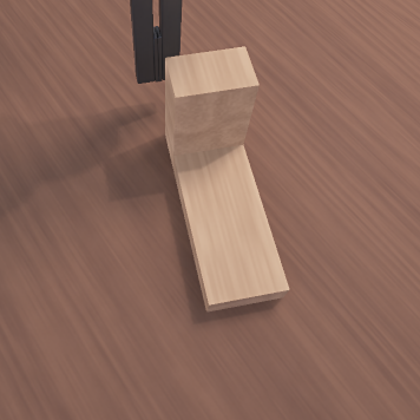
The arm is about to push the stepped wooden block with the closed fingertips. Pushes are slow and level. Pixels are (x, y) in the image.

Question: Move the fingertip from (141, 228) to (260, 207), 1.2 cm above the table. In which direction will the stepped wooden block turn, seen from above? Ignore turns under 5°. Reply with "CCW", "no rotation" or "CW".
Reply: CCW
